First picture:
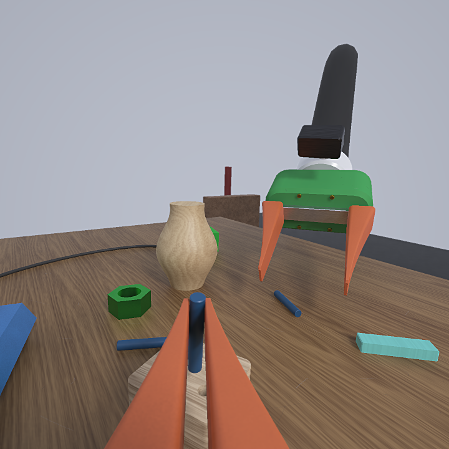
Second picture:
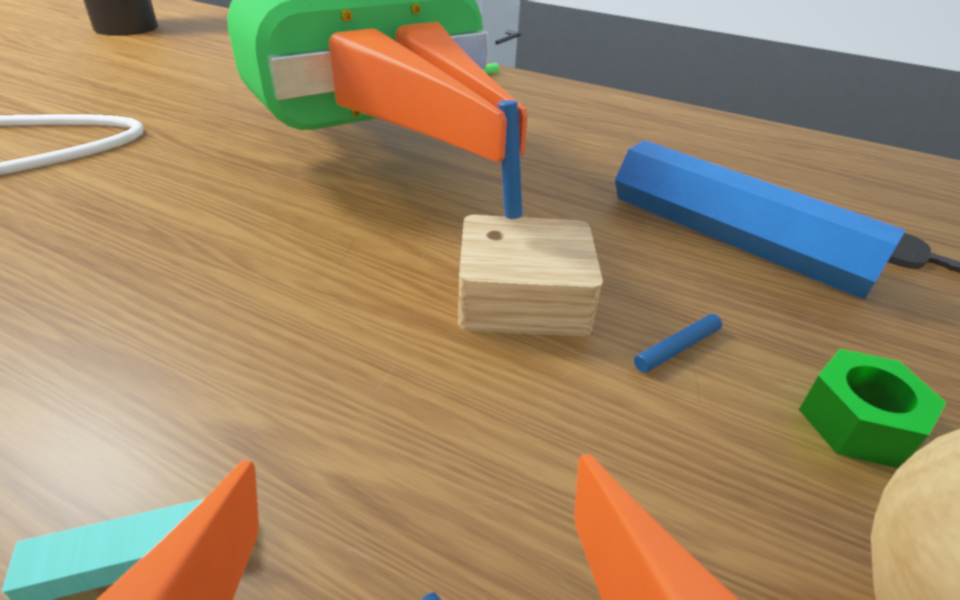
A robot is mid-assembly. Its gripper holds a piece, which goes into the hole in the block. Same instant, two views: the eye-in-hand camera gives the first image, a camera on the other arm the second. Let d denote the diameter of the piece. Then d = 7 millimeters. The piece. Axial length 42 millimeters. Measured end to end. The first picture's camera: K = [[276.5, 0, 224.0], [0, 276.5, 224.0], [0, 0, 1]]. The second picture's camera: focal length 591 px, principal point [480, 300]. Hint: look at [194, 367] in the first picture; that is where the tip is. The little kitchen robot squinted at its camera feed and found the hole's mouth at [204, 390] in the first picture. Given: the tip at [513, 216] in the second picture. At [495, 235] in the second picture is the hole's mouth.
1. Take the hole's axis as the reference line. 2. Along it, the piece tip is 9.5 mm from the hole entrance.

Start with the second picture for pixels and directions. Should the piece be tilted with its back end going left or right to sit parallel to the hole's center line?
Right
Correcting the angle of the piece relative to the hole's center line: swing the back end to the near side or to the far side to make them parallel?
Near side
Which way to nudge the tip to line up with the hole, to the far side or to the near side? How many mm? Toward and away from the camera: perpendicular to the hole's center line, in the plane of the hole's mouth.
Far side, 0.4 mm
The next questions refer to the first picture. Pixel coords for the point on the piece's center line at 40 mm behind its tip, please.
[197, 301]
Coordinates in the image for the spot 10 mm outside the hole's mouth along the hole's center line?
[205, 372]
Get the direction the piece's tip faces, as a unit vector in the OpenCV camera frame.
[-0.07, 0.92, 0.38]
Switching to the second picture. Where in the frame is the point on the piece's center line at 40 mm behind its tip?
[508, 109]
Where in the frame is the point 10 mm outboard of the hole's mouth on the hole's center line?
[496, 213]
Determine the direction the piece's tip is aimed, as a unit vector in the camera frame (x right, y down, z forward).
[0.08, 0.86, 0.50]
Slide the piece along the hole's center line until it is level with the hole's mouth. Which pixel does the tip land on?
[511, 237]
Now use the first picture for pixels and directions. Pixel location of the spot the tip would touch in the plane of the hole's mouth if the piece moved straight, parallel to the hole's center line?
[194, 384]
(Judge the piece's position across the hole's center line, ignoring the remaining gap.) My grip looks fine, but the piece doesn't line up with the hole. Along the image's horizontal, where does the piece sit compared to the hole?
To the left of it.
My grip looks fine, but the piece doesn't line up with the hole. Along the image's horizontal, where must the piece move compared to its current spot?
To the right of it.
